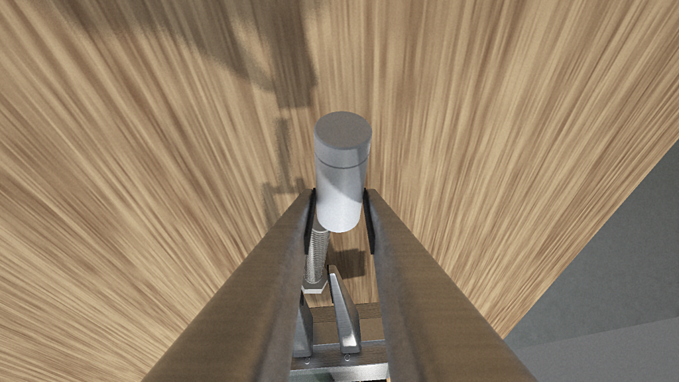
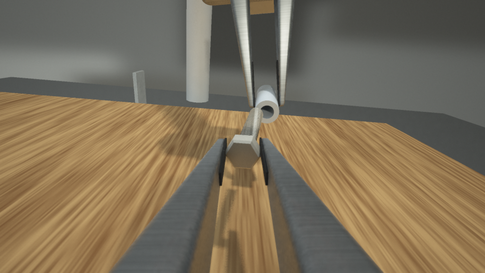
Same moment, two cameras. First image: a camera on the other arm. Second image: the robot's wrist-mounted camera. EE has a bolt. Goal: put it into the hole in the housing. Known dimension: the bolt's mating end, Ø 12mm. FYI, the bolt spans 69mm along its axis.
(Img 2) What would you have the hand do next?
Tilt the bolt's rear end 5° to the right, pivoting on its tip. Shift the bolt 0.009 m to the right and 0.001 m further from the camera. Then guide it straight in.

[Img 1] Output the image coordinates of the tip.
(320, 222)

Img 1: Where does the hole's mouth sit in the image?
(338, 213)

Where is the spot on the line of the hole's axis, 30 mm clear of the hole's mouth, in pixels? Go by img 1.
(336, 244)

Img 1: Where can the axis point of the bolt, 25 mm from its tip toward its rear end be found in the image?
(316, 247)

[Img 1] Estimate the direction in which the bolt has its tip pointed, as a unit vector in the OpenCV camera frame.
[0.12, -0.64, -0.76]

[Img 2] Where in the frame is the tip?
(256, 114)

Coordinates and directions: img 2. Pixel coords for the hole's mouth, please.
(266, 112)

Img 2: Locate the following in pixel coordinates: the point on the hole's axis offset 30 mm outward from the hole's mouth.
(267, 126)

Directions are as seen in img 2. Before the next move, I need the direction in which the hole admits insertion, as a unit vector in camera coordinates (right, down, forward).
[0.08, -0.45, 0.89]

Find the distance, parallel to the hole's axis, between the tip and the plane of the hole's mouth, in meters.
0.006 m

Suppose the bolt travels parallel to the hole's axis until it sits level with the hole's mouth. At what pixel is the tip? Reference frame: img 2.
(256, 111)

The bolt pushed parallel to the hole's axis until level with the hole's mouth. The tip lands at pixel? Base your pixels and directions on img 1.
(320, 215)

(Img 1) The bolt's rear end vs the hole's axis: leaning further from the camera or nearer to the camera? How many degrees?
1° nearer

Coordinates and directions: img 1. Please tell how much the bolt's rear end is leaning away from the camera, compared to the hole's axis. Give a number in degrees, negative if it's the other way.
-1
